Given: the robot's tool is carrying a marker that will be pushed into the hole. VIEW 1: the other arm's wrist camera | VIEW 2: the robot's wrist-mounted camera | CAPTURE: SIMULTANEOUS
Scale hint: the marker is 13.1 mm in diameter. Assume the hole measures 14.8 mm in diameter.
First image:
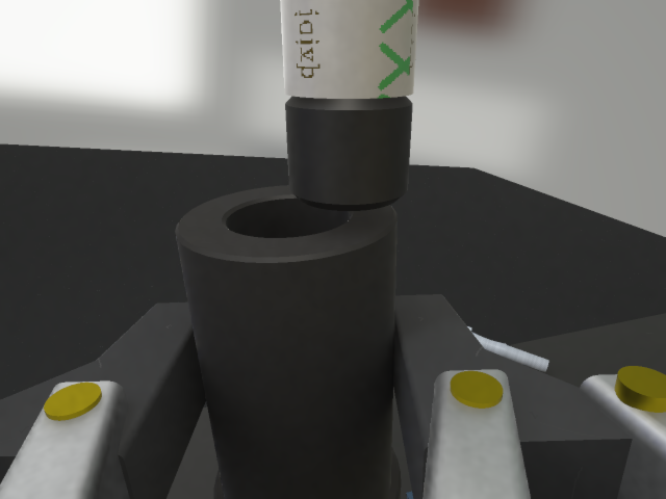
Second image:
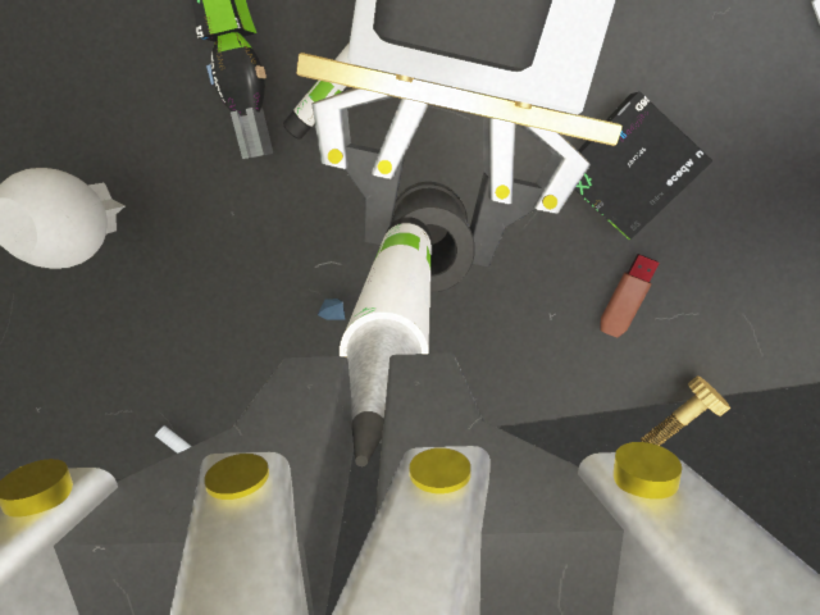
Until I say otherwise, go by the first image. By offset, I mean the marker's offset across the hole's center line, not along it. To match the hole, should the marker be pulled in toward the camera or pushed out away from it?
Pushed out

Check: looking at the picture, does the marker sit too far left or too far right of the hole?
Too far right

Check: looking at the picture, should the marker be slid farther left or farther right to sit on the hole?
Farther left

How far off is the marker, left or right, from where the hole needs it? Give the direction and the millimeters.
7.0 mm right
